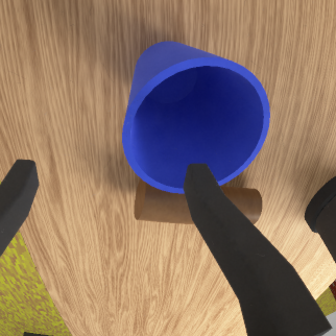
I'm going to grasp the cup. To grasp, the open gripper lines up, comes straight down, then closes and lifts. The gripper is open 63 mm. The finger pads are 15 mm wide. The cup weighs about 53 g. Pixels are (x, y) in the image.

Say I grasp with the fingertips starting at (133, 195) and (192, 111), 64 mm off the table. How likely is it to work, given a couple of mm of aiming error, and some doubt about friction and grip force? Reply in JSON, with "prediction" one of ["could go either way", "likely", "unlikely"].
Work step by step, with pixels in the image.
Way in: clear.
The fingers overlap it by 21 mm from their tips.
Width at the pads: 5 mm
Once gripped, the pads press on it about 10° from head-on.
Weight: about 53 g
Center of mass: (180, 96), 31 mm horizontally from the middle of where it's gripped
The pads can hold that.
Answer: {"prediction": "likely"}
